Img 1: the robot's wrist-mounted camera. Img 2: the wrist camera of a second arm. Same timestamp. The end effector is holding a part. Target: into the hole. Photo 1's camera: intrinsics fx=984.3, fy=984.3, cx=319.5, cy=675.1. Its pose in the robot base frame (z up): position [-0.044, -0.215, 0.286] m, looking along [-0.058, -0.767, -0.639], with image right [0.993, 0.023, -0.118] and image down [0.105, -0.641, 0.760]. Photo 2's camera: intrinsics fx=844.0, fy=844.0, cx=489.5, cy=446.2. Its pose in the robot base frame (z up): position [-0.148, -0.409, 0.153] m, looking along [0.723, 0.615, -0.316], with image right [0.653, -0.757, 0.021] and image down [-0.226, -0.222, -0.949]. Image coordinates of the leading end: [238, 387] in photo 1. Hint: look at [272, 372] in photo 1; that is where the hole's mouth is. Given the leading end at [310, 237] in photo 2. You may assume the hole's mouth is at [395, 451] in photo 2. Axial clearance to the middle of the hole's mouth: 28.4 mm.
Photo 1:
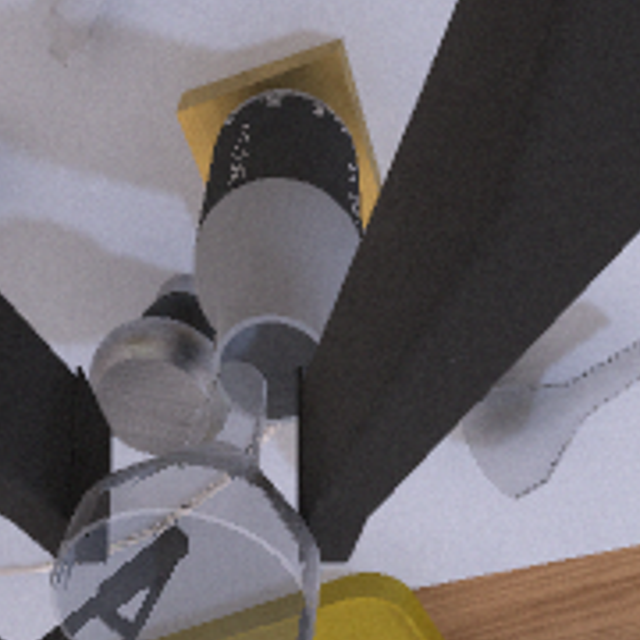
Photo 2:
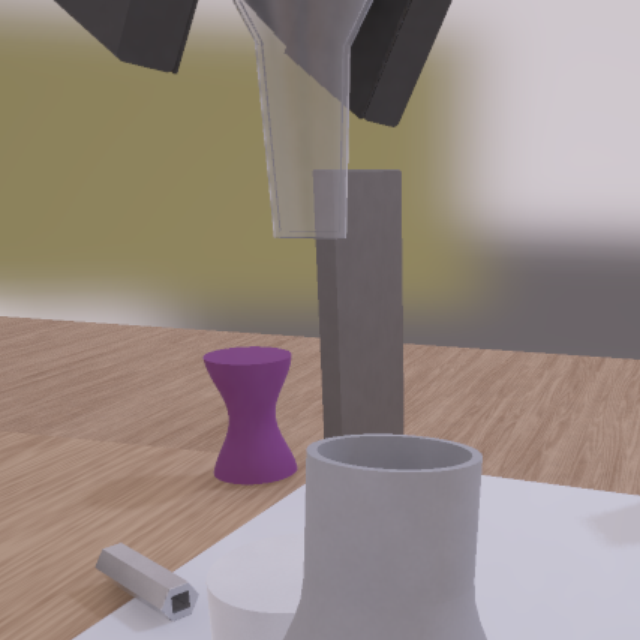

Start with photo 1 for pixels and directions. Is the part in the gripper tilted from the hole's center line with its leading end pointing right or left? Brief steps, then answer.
Leading end at [238, 387]
50 mm back along its center line: [189, 585]
If it were straight, that would be at [218, 586]
The difference has a component of 28.4 px left
At about 7.41 px/mm, that's 28.4 / 7.41 = 3.8 mm
Its rear end leans asin(3.8 / 50) = 4° that way, so its leading end points right
Final answer: Right
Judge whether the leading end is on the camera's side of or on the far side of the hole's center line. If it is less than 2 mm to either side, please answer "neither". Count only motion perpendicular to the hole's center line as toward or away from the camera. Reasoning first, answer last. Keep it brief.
Photo 1: leading end at [238, 387], hole at [272, 372]
Photo 2: leading end at [310, 237], hole at [395, 451]
Let g be the gap along the axis, d the offset away from photo 1's camera, and s the offset to the right in photo 1
s ≈ -6.0 mm
In photo 1 it looks 2.8 mm out along the axis: 0.51 g + 0.86 d + 0.02 s = 2.8
In photo 2 it looks 29.2 mm out along the axis: 0.98 g - 0.17 d + 0.13 s = 29.2
Solving: g = 28.3 mm, d = -13.4 mm
Final answer: Camera's side
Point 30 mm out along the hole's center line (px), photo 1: [267, 461]
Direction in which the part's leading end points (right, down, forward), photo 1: [0.08, -0.74, 0.67]
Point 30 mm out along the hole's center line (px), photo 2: [405, 230]
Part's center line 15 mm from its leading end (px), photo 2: [306, 122]
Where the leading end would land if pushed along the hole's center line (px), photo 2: [306, 437]
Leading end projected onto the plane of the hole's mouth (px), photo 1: [247, 306]
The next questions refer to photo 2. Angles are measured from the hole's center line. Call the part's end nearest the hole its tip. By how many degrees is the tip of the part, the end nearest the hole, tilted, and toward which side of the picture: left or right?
3° to the right
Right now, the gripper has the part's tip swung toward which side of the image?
Right
